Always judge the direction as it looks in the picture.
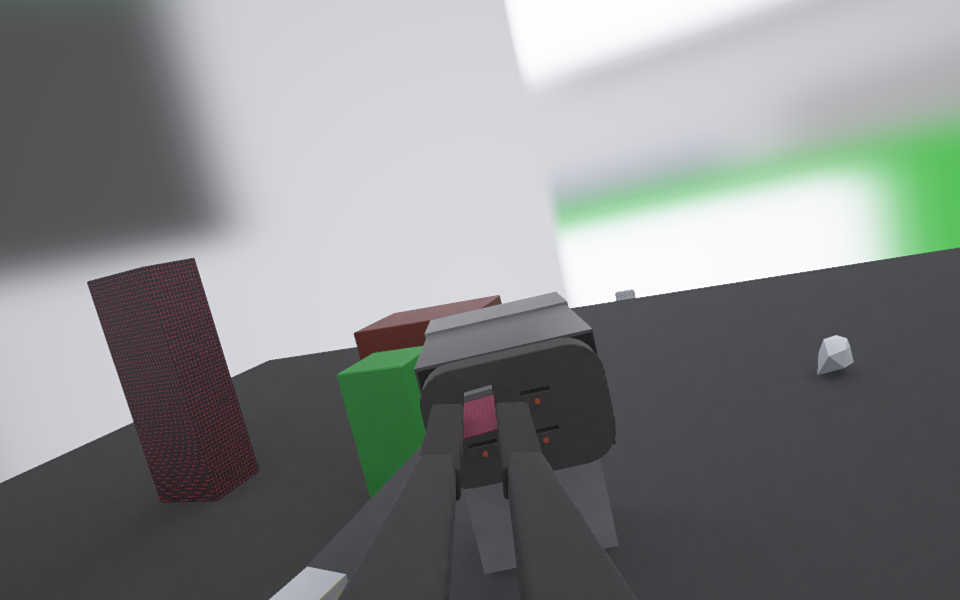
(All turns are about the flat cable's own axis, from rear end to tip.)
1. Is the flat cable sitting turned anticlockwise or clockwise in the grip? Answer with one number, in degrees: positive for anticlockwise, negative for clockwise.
15
